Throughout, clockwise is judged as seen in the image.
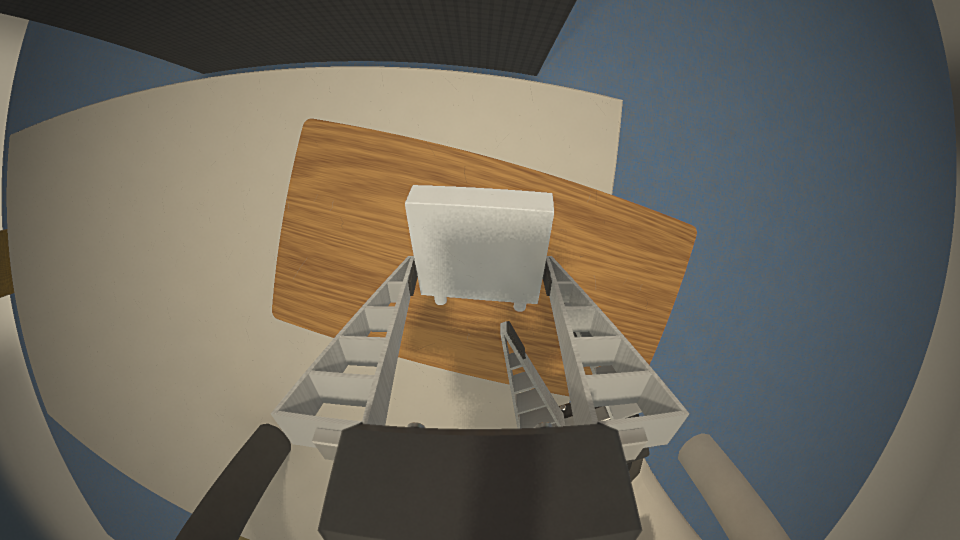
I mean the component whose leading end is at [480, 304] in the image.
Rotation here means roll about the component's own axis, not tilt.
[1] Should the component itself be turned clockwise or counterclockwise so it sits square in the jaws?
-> counterclockwise
